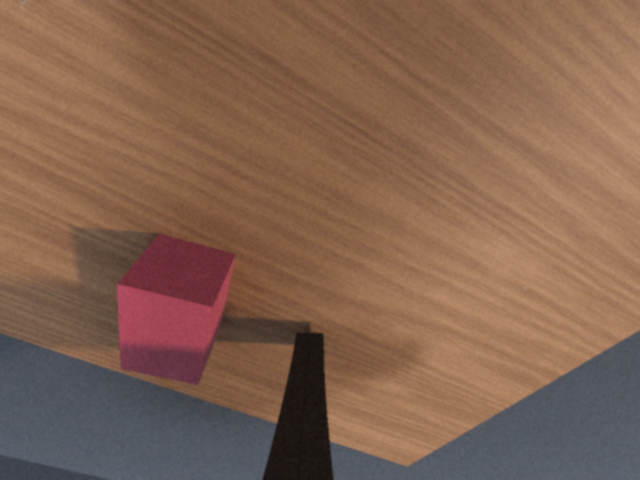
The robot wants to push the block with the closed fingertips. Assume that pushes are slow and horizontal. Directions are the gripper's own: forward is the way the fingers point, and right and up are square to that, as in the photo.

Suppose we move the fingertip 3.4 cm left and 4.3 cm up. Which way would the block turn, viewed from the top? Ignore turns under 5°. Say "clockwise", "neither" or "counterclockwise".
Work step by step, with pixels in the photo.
The push goes from (310, 342) to (217, 268).
In the photo, it goes mostly left.
The center of mass is at (179, 310). Projected to the push's height, it's at (188, 292).
The push's line passes above the center of mass.
Pushing left, above the center of mass, turns it counterclockwise.
Answer: counterclockwise
